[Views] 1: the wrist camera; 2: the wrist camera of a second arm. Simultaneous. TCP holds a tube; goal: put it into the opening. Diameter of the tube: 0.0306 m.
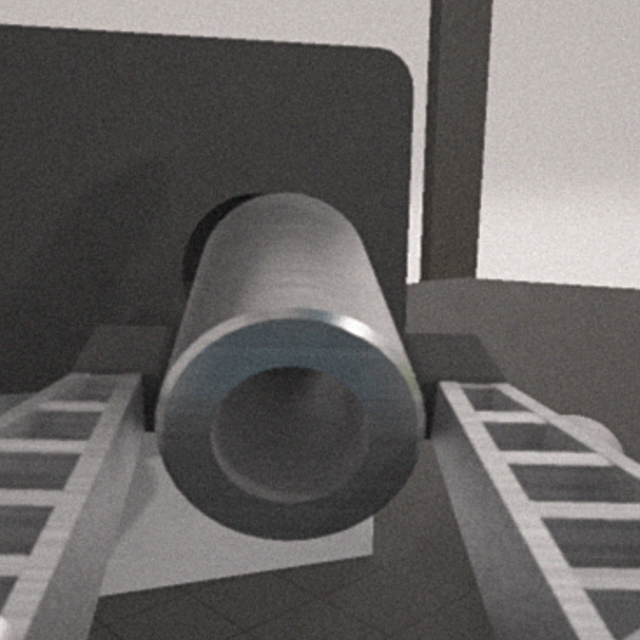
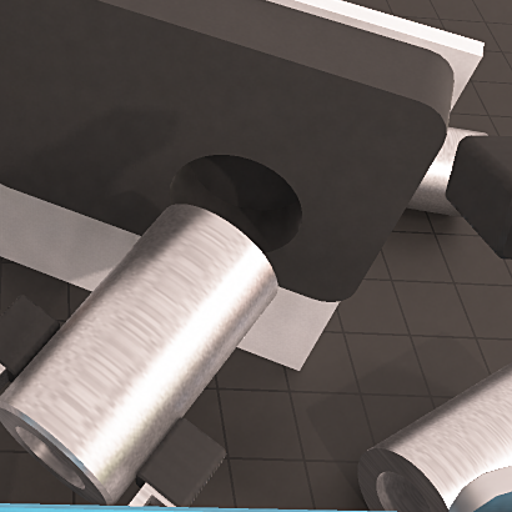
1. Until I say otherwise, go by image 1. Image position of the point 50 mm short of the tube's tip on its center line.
(289, 406)

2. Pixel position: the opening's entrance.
(258, 273)

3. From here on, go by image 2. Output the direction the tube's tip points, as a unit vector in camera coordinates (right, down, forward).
[0.64, -0.68, 0.36]

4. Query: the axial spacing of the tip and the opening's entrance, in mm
15.9 mm

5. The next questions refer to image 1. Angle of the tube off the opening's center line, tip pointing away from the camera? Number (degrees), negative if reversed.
14

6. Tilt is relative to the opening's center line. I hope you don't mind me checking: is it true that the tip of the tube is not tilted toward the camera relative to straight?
Yes

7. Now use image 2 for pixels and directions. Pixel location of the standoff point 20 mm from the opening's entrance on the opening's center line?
(211, 268)

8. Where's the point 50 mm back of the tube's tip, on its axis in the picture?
(73, 428)

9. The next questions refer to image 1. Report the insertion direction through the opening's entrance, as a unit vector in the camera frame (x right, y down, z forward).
[-0.30, -0.23, 0.93]

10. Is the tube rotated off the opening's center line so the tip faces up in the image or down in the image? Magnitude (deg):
up, 17°

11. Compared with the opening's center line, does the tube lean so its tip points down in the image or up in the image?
up

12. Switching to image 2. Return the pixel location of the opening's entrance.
(233, 206)

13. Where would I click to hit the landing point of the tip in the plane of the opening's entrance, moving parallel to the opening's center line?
(235, 206)

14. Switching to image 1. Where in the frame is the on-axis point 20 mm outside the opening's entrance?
(289, 281)

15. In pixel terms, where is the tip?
(284, 278)

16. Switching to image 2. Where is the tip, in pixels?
(217, 255)

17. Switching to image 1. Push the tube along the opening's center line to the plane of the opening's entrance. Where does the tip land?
(259, 272)

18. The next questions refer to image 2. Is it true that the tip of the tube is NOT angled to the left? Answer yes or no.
yes
